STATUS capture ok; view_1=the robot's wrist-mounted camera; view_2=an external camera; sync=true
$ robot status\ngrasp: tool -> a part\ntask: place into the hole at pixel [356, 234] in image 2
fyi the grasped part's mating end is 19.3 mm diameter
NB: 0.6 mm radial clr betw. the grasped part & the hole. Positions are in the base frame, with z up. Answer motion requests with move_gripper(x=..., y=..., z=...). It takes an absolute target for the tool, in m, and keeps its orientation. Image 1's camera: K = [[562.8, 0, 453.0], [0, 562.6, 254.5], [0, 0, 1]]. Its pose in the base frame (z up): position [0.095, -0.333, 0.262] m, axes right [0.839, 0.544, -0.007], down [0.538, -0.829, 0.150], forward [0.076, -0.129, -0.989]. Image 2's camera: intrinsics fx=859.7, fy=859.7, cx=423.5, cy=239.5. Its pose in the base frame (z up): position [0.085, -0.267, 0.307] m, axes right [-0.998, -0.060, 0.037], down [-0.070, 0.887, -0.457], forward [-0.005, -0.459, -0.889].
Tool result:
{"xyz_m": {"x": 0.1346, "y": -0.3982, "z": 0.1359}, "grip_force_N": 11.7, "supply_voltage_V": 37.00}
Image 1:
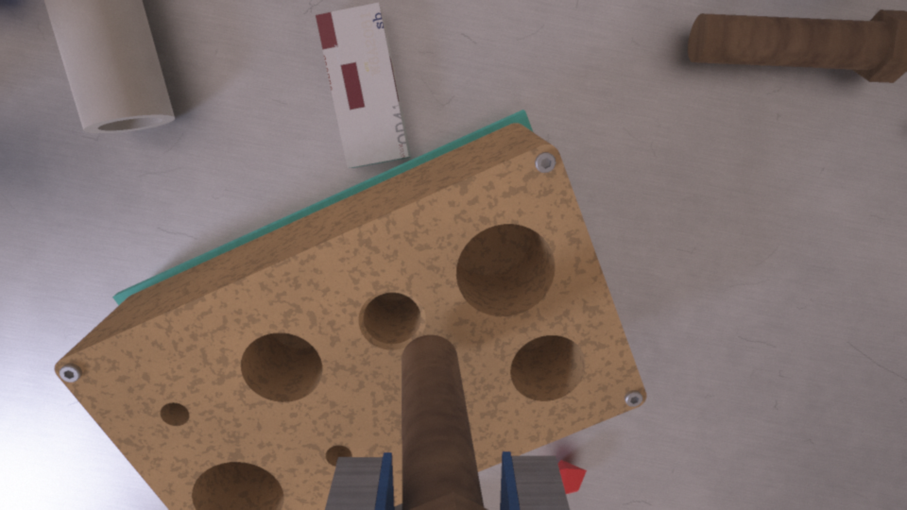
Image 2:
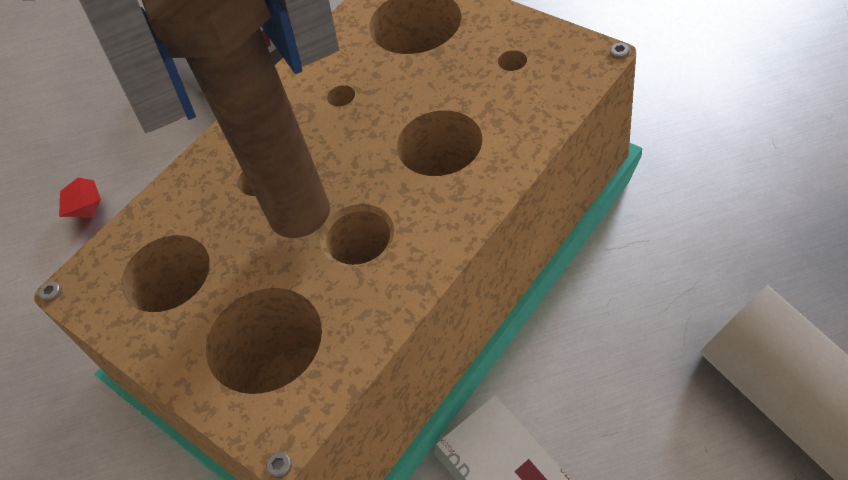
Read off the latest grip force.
11.7 N
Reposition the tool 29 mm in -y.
move_gripper(x=0.1346, y=-0.4272, z=0.1359)
